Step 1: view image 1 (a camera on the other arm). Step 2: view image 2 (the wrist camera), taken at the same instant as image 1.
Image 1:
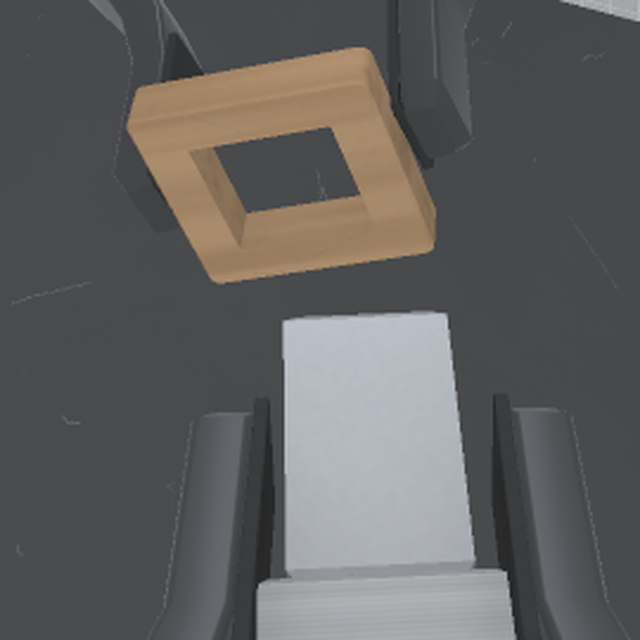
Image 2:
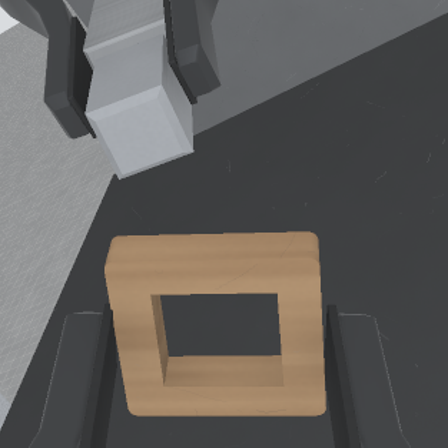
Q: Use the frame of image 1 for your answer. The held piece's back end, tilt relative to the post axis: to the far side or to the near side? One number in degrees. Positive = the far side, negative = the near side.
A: 1
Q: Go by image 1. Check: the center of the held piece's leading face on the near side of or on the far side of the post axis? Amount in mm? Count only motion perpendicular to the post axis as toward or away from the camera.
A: 11.9 mm to the far side
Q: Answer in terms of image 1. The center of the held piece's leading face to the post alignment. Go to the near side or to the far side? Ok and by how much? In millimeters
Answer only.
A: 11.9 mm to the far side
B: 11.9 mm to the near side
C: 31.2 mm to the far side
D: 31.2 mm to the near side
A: B
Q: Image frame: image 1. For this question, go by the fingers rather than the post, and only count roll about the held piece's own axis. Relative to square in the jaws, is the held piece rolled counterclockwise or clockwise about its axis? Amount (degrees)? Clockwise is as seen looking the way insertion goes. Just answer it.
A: 5° counterclockwise
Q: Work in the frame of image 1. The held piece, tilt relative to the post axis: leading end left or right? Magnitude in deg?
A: 7° left
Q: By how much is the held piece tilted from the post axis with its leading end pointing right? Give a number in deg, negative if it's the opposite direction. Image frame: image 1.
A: -7
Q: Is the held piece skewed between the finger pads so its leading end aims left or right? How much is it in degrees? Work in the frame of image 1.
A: 3° left
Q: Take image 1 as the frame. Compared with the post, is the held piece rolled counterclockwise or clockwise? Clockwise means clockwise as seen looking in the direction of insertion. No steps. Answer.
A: Clockwise
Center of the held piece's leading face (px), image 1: (283, 190)
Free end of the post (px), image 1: (364, 353)
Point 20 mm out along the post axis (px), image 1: (353, 161)
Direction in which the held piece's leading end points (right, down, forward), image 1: [-0.08, 0.61, -0.79]
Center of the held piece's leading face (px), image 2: (221, 311)
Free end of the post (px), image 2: (139, 137)
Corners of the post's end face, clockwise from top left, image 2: (95, 121), (157, 97), (183, 152), (122, 175)
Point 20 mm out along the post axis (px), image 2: (134, 216)
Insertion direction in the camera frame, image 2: [-0.04, -0.37, 0.93]
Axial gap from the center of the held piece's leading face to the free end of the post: 27.7 mm
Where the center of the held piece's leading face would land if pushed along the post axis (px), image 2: (211, 186)
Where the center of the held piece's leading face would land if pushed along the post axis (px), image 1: (286, 445)
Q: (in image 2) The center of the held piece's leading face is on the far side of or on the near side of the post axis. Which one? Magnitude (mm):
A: 8.5 mm to the far side
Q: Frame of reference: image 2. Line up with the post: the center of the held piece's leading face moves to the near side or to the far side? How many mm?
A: 8.5 mm to the near side
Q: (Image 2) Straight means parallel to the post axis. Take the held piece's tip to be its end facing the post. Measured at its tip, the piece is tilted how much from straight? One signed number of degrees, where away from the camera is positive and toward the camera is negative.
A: -4°
